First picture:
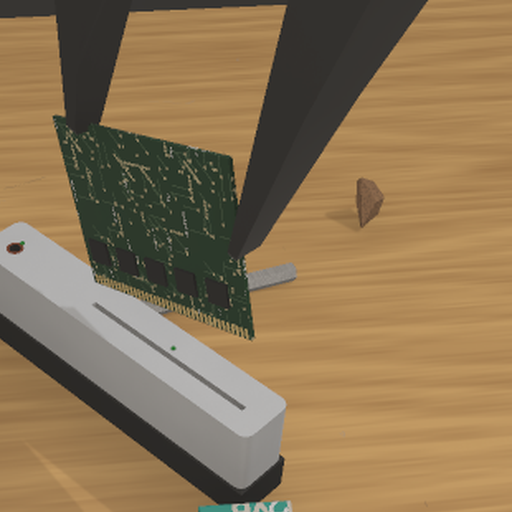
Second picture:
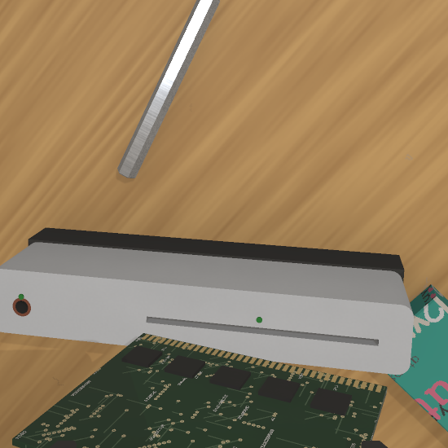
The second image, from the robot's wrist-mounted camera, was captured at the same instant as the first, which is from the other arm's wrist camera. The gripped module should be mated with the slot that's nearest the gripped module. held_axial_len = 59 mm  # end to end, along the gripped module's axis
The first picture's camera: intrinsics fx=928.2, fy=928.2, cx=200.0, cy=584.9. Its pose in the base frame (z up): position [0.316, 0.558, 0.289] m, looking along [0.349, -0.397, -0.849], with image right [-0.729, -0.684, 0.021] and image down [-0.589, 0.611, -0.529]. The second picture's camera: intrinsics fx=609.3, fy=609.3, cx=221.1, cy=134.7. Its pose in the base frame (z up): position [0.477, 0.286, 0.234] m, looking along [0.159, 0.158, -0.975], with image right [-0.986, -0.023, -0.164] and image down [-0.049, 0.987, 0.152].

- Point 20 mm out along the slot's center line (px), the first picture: [165, 311]
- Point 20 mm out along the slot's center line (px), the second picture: [251, 362]
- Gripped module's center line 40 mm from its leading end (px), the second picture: [195, 437]
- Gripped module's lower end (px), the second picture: [255, 359]
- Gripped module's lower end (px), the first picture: [170, 309]
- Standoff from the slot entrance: 20.8 mm

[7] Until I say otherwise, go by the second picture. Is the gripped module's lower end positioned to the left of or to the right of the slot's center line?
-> Right

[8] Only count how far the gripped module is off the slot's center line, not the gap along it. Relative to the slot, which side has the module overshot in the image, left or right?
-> Right

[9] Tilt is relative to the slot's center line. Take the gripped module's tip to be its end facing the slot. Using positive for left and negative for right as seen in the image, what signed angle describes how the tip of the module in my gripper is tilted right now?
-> -14°

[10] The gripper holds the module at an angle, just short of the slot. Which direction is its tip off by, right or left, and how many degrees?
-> Right, 14 degrees
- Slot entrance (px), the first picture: [165, 354]
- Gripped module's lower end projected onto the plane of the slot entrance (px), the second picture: [262, 327]

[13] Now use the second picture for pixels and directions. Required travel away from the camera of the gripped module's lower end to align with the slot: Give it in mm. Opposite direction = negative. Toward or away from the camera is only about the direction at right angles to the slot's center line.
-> 1.5

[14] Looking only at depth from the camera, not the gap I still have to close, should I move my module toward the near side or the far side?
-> Toward the far side.
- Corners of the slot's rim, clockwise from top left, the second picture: [149, 316], [375, 339], [374, 345], [149, 322]
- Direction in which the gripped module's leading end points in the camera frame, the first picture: [0.15, 0.67, 0.73]
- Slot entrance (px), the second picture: [258, 330]
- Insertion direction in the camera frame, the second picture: [0.16, -0.15, 0.97]

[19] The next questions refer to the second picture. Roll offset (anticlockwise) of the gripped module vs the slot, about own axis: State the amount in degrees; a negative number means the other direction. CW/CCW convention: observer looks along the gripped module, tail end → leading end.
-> 1
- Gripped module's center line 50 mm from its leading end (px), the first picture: [141, 164]
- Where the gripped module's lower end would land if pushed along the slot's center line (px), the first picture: [170, 353]

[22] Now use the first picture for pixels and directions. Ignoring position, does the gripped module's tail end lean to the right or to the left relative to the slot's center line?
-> Left

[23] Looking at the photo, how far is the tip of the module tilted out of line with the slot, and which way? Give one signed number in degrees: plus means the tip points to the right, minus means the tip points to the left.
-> 10°
